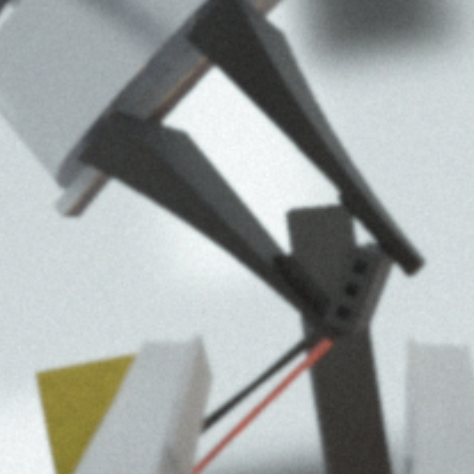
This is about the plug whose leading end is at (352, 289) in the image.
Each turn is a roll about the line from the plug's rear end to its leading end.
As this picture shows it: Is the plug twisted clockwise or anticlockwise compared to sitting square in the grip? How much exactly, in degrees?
anticlockwise, 27°
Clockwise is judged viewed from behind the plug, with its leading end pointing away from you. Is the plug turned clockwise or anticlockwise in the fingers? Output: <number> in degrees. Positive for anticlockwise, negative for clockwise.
-27
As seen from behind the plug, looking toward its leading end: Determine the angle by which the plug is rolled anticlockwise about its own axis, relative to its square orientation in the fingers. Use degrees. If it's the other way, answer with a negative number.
-27
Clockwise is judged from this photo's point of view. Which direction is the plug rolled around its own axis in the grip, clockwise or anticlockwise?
anticlockwise
